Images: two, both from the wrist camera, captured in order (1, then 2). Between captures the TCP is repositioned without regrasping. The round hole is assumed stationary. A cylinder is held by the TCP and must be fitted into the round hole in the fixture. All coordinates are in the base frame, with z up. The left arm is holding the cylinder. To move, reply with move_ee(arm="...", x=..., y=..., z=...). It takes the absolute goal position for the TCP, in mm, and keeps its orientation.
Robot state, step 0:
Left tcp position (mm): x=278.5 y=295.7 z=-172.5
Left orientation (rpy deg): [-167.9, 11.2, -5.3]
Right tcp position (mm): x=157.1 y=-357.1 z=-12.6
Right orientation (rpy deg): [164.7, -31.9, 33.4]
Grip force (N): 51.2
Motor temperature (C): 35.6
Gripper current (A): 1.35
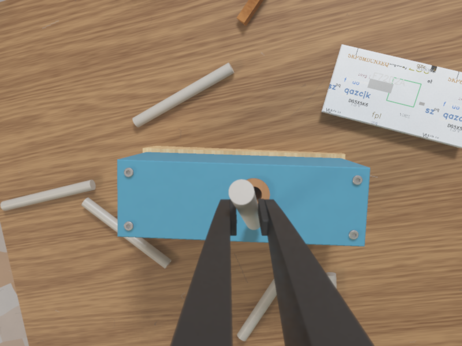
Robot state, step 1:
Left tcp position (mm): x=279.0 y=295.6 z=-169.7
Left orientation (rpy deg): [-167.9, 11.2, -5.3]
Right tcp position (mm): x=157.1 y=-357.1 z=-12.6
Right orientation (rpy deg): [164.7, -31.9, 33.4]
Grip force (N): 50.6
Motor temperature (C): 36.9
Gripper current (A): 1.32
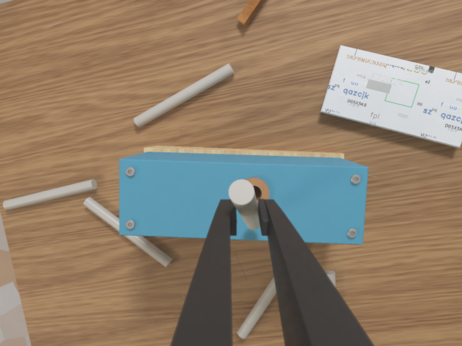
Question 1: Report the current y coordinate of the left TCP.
295.6 mm
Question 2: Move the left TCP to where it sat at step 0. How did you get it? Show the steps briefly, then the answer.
Now at x=279.0 y=295.6 z=-169.7
Move by x=-0.5 y=0.1 z=-2.8
x: 279.0 - 0.5 = 278.5
y: 295.6 + 0.1 = 295.7
z: -169.7 - 2.8 = -172.5
Final answer: move_ee(arm="left", x=278.5, y=295.7, z=-172.5)
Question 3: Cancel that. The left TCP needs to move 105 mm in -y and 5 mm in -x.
move_ee(arm="left", x=274.0, y=190.6, z=-169.7)
